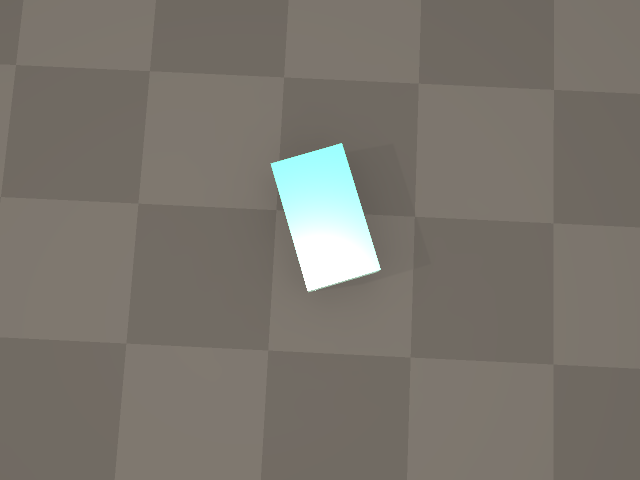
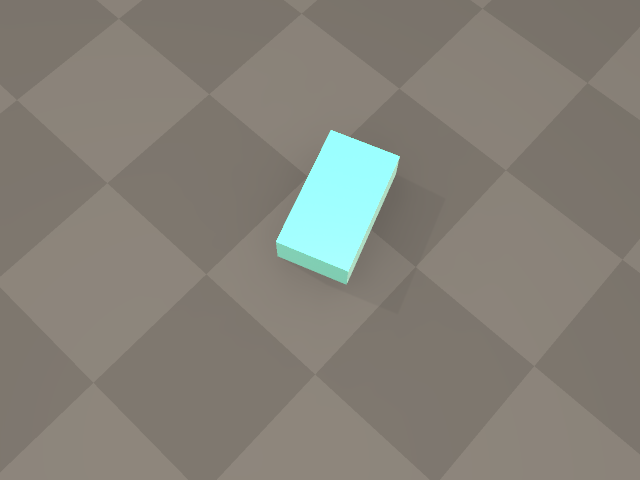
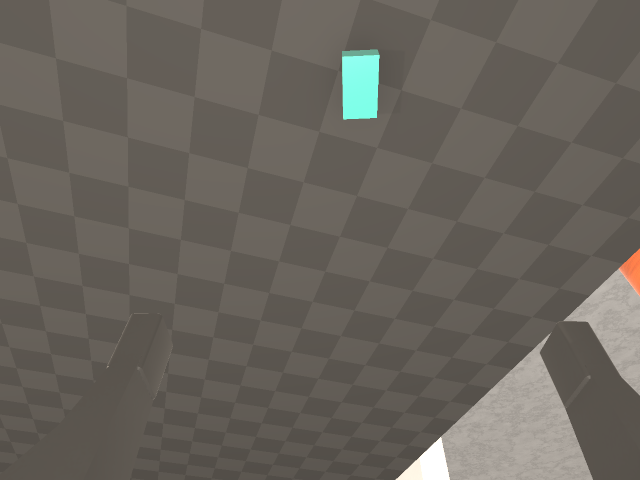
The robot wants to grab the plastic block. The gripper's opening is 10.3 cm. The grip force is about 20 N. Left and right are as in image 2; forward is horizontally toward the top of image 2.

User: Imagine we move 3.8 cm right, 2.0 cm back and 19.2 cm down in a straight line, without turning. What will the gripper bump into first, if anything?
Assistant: Nothing
